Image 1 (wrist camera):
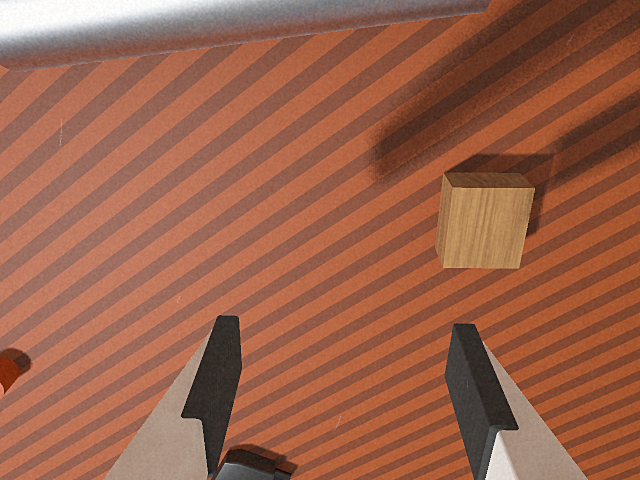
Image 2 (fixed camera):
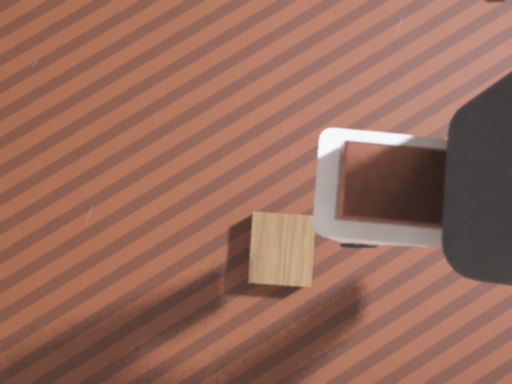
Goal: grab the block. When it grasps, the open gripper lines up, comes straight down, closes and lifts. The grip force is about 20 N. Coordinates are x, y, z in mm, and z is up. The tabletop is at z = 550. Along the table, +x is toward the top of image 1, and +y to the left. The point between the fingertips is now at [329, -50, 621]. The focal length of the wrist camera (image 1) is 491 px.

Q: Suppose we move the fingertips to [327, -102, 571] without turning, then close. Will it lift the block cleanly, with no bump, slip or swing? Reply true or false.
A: false

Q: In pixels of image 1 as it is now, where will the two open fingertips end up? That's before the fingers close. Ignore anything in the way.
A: [407, 262] and [563, 267]
